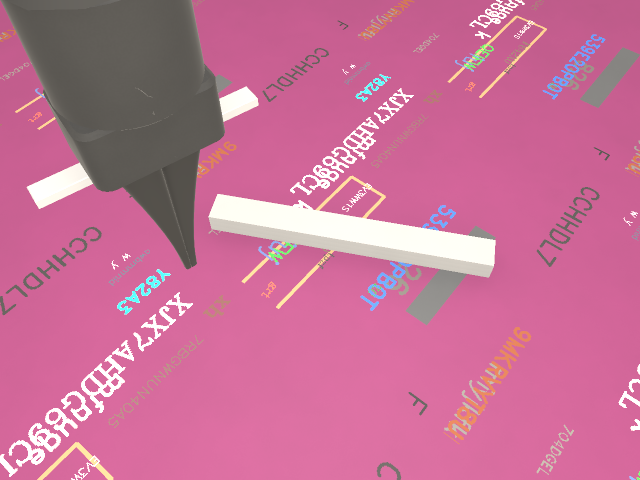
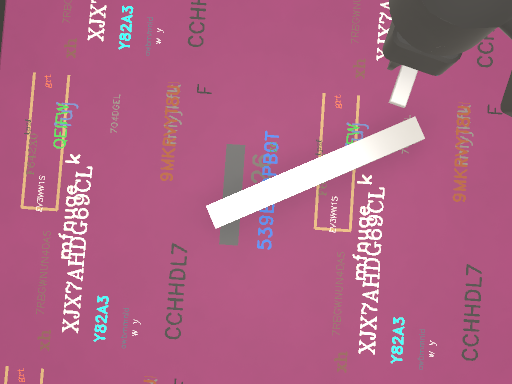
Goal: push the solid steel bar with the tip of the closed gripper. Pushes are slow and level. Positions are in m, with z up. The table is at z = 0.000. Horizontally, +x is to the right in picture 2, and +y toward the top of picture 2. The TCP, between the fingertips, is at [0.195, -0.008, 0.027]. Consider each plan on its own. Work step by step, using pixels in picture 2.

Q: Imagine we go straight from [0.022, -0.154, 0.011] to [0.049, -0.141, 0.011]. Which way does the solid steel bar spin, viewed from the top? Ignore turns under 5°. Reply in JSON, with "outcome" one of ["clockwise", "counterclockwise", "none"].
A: Center of mass: [315, 172]
Path: [196, 230] to [226, 215]
The line of the push goes through the center of mass.
That leaves almost no lever to turn it.
Answer: {"outcome": "none"}

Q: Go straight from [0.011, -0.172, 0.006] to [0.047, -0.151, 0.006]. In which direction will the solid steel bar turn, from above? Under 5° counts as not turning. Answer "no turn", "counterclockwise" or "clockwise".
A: Center of mass: [315, 172]
Path: [185, 250] to [224, 227]
The line of the push goes through the center of mass.
That leaves almost no lever to turn it.
Answer: no turn
